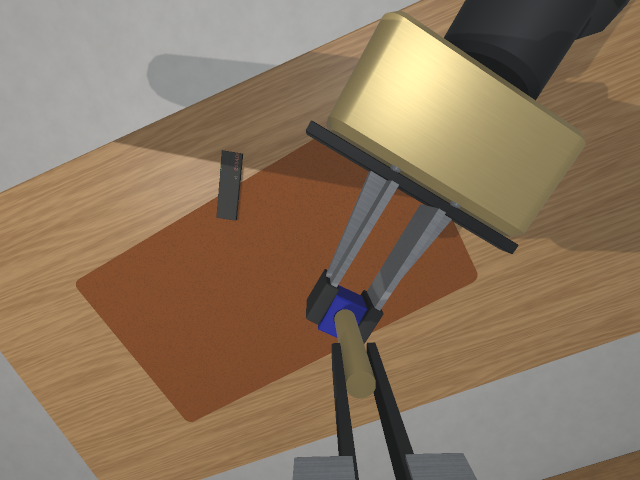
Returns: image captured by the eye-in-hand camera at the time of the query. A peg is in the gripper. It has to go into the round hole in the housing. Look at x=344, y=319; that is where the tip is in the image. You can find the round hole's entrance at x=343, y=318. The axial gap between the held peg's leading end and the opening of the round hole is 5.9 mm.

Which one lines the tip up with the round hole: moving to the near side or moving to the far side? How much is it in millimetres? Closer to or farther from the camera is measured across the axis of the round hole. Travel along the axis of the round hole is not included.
far side, 2.5 mm

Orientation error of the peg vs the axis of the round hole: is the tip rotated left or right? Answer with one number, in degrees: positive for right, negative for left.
-1

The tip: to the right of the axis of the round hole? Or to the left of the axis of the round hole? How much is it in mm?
right, 0.5 mm

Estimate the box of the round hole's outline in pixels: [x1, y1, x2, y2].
[333, 308, 354, 327]

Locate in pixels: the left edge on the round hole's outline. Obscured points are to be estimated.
x=333, y=320

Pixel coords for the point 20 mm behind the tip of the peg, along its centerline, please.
x=349, y=339

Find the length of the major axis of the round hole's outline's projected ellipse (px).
21 px

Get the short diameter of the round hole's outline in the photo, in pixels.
19 px

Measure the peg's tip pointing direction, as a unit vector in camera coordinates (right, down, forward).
[-0.03, -0.21, 0.98]

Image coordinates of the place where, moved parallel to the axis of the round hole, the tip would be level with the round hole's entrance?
x=343, y=313

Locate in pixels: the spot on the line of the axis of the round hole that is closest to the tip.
x=344, y=323
